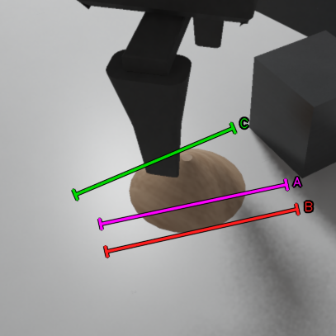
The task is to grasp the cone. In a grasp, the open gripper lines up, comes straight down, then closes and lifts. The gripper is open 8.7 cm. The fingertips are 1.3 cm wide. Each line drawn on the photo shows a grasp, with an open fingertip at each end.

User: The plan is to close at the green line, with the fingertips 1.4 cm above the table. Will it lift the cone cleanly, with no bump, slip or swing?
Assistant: No.
